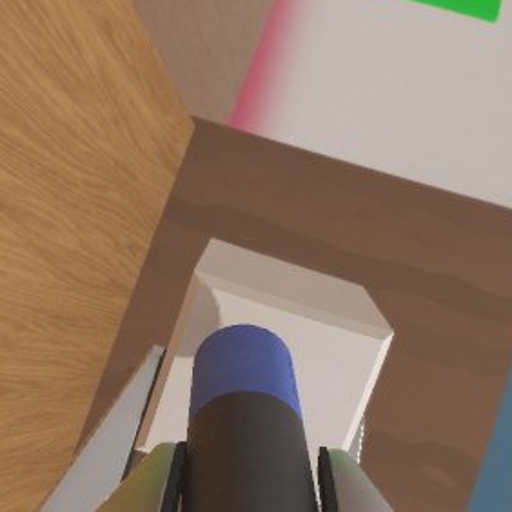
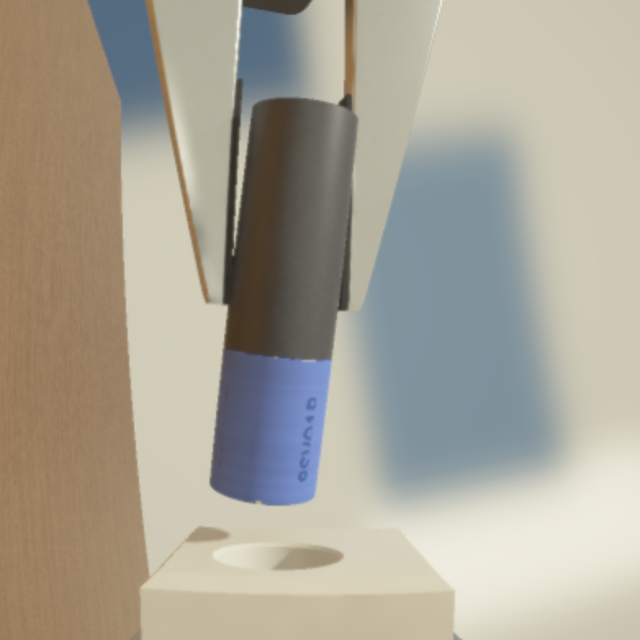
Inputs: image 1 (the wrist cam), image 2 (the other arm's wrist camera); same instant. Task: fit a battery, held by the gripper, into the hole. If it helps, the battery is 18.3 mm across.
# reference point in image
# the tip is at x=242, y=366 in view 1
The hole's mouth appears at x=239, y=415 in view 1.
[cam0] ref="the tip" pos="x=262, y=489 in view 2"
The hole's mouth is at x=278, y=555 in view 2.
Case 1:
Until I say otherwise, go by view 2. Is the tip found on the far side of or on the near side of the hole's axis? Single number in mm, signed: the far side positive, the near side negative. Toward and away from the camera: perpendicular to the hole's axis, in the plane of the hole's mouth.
13.0
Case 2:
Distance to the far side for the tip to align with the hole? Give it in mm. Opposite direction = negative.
-13.0
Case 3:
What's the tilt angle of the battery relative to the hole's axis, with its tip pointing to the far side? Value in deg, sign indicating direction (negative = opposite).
10
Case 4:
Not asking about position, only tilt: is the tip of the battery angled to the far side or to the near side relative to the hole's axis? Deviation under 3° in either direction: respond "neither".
Far side
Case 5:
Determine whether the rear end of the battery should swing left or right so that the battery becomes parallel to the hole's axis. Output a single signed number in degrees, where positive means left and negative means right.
6
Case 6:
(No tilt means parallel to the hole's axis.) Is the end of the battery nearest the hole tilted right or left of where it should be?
left
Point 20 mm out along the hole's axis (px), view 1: x=235, y=455
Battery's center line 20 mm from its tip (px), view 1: x=245, y=425
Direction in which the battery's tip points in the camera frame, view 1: [-0.04, -0.11, 0.99]
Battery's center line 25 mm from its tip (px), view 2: x=278, y=346
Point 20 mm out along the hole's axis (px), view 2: x=279, y=426
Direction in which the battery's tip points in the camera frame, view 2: [-0.11, 0.99, 0.00]
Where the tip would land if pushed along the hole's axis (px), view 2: x=261, y=539
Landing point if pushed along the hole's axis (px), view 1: x=244, y=353
